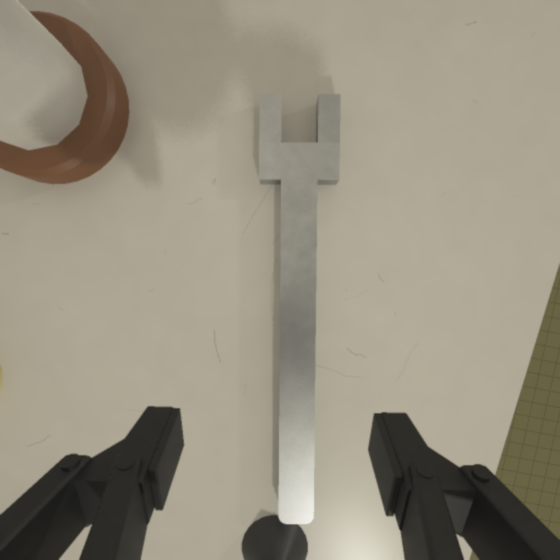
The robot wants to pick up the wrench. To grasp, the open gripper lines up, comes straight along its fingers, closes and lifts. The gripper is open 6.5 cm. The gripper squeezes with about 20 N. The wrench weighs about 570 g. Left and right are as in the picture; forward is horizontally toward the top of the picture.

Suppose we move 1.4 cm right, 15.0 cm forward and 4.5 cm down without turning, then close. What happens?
The fingers miss it, and close on air.

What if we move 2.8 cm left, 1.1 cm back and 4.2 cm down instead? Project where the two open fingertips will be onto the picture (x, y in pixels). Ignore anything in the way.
(149, 407) and (287, 411)

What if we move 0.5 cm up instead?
(178, 433) and (374, 438)

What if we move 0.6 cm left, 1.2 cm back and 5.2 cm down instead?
(200, 400) and (330, 403)
